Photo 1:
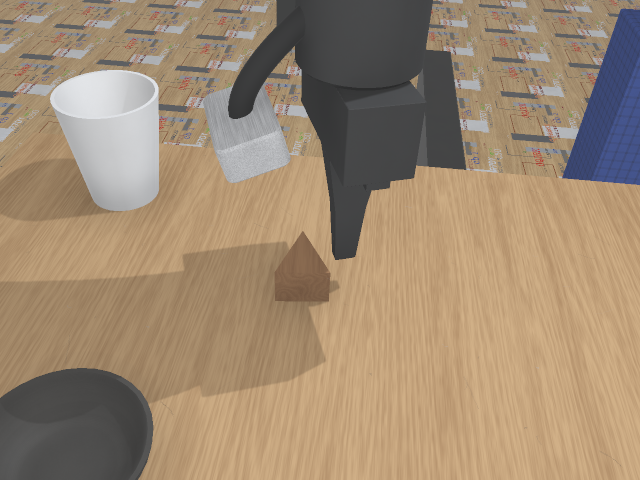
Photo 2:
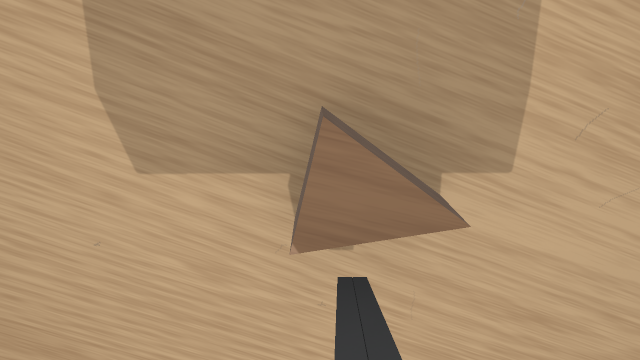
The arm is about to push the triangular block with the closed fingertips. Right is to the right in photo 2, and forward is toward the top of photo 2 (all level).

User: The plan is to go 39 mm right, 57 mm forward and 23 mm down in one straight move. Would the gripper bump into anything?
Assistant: Yes
